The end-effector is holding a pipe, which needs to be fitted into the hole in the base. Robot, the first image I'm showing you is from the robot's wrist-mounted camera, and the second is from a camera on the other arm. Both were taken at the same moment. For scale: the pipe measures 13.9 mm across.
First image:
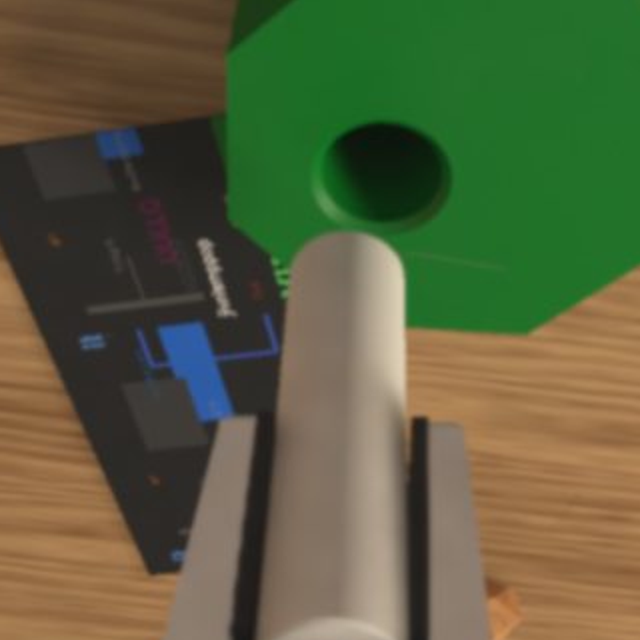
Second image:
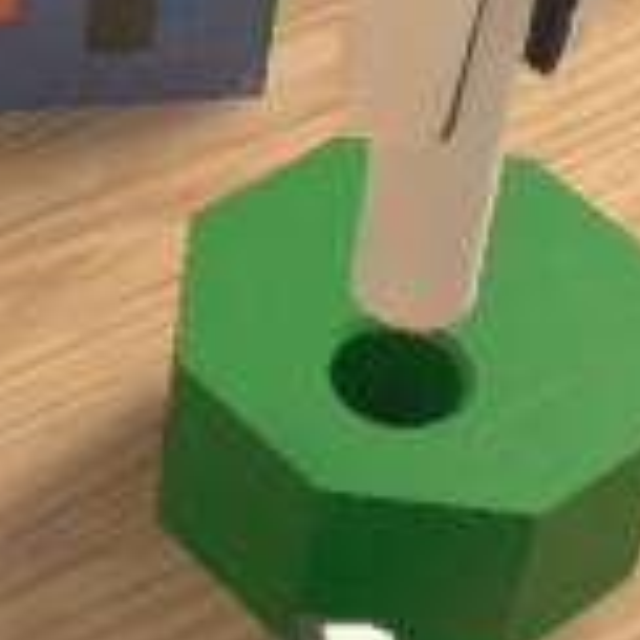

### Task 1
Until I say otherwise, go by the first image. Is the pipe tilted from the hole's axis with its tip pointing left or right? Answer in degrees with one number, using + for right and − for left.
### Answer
-0.7

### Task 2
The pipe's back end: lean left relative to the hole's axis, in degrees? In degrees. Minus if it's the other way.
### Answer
-0.7

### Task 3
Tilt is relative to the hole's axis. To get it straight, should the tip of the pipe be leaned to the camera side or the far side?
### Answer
Lean it 2.9° to the camera side.

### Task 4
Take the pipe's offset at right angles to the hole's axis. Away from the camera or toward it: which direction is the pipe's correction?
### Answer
Toward the camera.

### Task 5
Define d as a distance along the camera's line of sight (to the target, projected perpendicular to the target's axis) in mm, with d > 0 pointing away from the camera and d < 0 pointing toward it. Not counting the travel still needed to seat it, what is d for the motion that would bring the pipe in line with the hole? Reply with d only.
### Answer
-2.2

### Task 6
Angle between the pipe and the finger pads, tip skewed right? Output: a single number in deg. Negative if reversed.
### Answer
-1.1

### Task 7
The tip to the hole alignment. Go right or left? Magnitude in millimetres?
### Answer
right, 3.8 mm

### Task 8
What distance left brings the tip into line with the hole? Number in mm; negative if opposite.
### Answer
-3.8
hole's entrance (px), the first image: (381, 179)
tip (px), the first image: (346, 278)
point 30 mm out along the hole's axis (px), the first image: (376, 331)
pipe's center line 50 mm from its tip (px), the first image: (334, 595)
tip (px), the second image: (412, 287)
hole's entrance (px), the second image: (397, 370)
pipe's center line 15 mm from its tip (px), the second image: (430, 183)
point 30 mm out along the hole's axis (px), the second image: (439, 182)
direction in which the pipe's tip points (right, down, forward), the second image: [-0.02, 0.70, 0.71]
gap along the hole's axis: 17.9 mm
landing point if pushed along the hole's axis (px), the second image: (387, 396)
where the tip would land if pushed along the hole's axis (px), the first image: (351, 192)

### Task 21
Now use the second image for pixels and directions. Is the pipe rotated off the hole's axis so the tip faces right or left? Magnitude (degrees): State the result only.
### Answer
right, 1.9°

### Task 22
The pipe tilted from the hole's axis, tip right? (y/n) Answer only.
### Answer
yes
